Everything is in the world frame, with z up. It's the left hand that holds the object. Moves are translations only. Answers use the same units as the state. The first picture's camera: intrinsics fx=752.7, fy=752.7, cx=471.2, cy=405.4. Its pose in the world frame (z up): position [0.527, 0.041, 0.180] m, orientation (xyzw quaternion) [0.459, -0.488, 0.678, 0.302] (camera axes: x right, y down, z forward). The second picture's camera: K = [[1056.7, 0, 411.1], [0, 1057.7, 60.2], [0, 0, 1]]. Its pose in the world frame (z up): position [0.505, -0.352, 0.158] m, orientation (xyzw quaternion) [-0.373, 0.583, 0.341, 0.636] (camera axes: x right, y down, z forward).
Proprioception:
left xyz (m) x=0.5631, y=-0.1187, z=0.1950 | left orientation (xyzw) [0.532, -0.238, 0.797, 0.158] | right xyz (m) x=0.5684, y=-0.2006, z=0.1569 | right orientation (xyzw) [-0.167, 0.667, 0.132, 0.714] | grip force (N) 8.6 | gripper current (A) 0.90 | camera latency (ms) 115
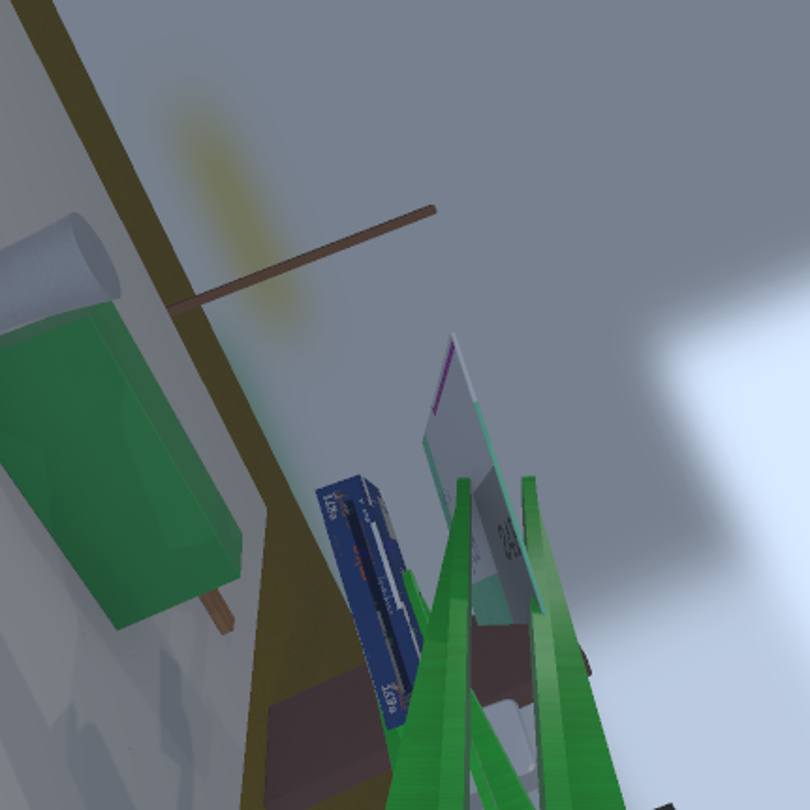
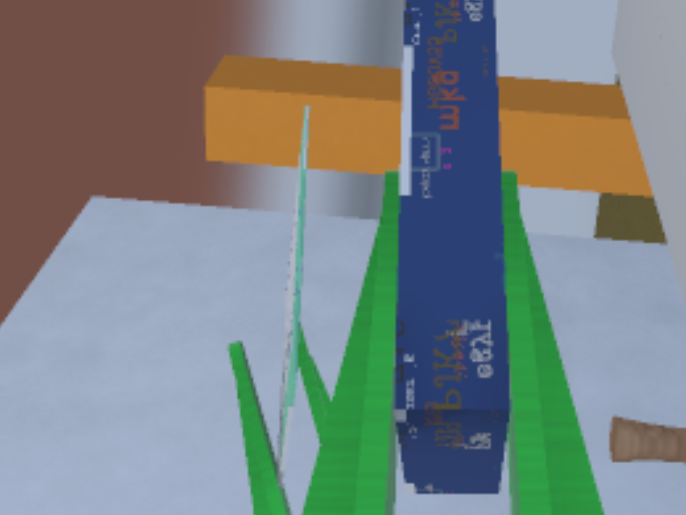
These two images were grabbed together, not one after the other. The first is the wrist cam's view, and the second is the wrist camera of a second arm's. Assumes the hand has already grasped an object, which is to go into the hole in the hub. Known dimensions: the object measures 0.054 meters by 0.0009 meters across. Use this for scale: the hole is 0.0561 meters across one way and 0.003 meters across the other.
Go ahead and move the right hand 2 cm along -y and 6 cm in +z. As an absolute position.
x=0.5684, y=-0.2206, z=0.2169
